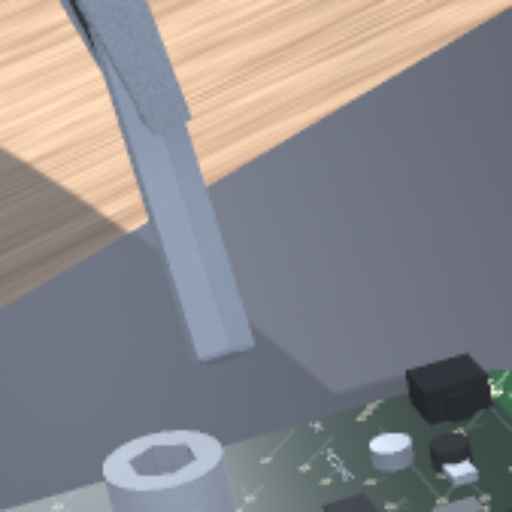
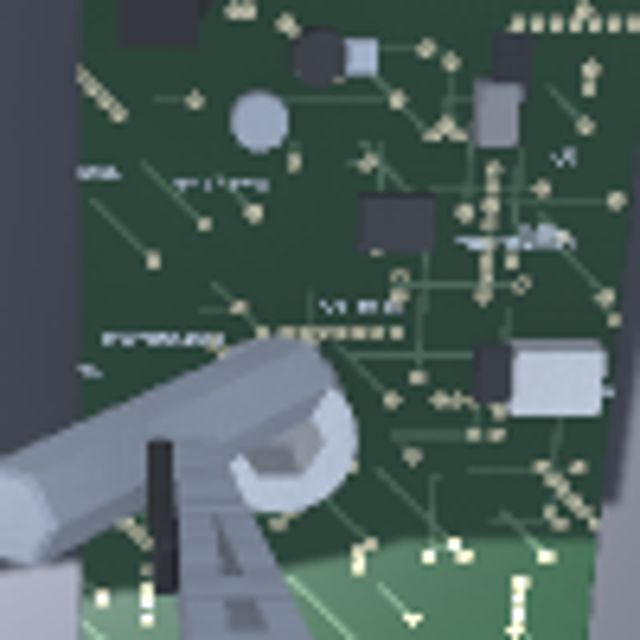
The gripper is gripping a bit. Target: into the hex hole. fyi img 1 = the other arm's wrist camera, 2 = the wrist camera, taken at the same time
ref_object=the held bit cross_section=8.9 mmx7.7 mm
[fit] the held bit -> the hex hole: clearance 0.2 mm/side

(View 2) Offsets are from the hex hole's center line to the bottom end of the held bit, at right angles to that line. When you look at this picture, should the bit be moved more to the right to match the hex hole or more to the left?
left
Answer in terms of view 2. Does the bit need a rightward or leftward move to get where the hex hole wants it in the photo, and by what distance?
Leftward, 3.3 mm
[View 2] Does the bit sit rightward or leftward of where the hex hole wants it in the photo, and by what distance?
Rightward, 3.3 mm
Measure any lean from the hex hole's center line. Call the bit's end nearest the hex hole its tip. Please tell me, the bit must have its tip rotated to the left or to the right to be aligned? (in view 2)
To the left.
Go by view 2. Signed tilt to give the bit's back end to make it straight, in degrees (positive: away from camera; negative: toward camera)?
+14°
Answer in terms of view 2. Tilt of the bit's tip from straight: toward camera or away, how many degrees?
Away, 14°
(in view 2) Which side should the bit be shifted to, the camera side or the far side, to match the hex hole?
The far side, 10.7 mm.
